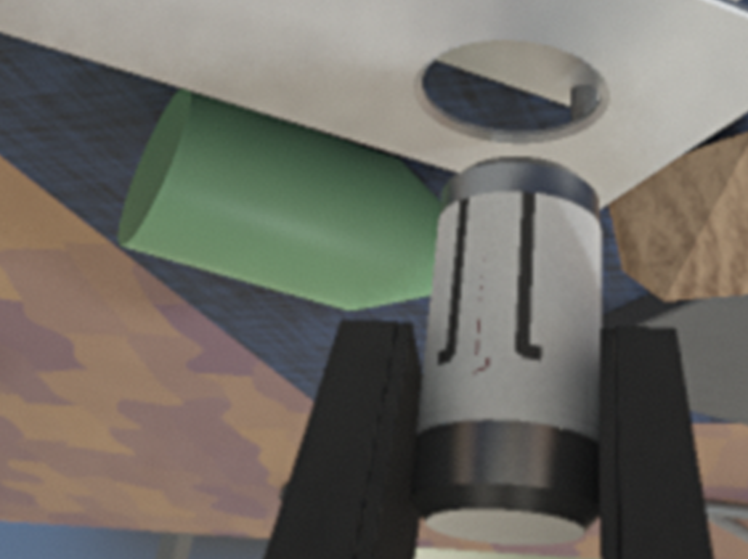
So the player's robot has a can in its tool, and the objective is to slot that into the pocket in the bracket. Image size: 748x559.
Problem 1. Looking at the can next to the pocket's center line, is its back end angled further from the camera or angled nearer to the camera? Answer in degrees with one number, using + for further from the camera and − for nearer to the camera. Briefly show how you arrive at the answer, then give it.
If it were straight, the can would be seen about 64° from end-on
It's seen about 64° from end-on
Its back end leans 64 - 64 = 0°
So: 0
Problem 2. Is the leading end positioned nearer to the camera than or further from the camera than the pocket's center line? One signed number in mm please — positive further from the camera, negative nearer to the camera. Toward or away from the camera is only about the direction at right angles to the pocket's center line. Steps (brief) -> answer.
Leading end at (521, 186), pocket at (511, 95)
Gap along the axis ≈ 12.1 mm
Pushed straight in, it lands at (524, 108)
Its miss has a component of 11.6 px further from the camera
Scale that way ≈ 3.59 px/mm
Offset = 11.6 / 3.59 = 3.2 mm
So: 3.2
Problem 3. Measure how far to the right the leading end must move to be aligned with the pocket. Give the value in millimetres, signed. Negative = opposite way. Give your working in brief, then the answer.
Leading end at (521, 186), pocket at (511, 95)
Gap along the axis ≈ 12.1 mm
Pushed straight in, it lands at (524, 108)
Its miss has a component of 14.2 px to the right
Scale that way ≈ 6.9 px/mm
Offset = 14.2 / 6.9 = 2.1 mm
So: -2.1
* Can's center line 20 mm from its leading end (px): (514, 339)
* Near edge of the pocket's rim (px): (513, 44)
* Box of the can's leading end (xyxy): [458, 155, 584, 214]
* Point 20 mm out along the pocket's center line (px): (503, 231)
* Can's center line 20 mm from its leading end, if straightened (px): (514, 339)
